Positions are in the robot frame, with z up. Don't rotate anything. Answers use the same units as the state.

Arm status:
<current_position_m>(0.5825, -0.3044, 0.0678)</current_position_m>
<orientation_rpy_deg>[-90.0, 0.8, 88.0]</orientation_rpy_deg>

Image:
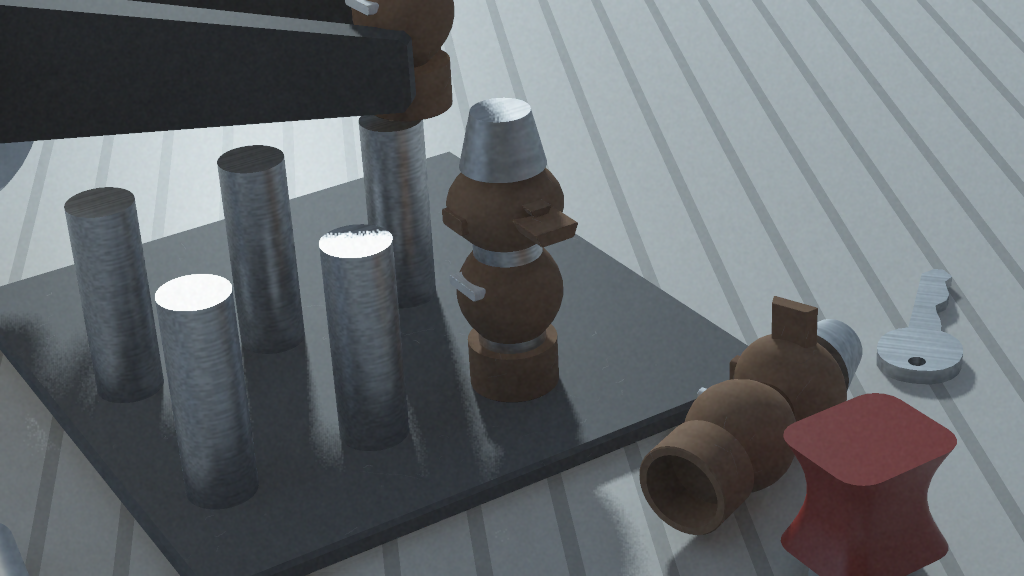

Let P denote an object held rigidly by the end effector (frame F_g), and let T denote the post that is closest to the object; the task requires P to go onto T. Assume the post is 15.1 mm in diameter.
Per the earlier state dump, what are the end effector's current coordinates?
(0.5825, -0.3044, 0.0678)
